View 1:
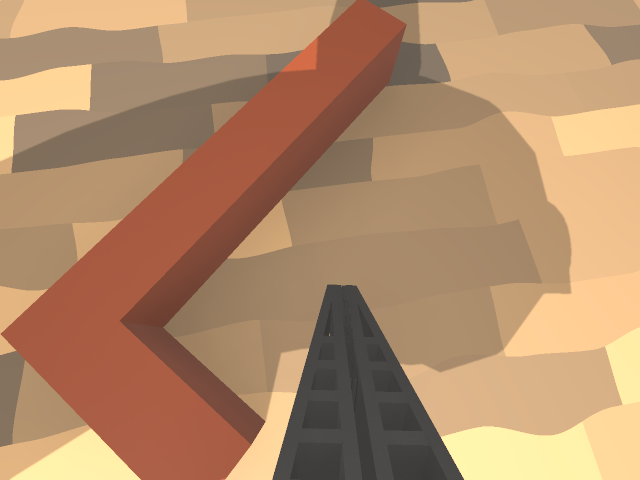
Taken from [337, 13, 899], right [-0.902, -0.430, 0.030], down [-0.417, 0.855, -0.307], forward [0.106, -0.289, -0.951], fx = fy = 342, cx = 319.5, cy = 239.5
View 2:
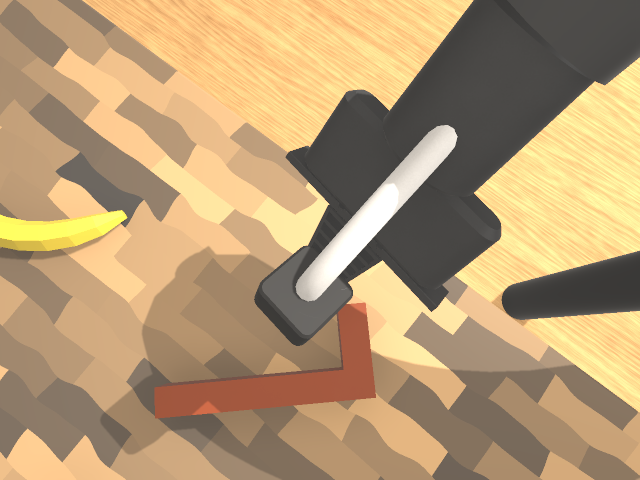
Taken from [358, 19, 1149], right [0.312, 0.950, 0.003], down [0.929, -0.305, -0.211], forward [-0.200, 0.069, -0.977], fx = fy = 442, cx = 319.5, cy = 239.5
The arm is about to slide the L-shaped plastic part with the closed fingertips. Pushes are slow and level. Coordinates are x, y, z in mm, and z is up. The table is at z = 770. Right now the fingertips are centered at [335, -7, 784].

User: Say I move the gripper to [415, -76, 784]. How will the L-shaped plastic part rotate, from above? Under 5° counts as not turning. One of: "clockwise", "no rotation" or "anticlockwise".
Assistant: anticlockwise

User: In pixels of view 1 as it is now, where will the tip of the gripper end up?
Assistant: [235, 64]

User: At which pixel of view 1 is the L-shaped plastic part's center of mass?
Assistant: [232, 219]
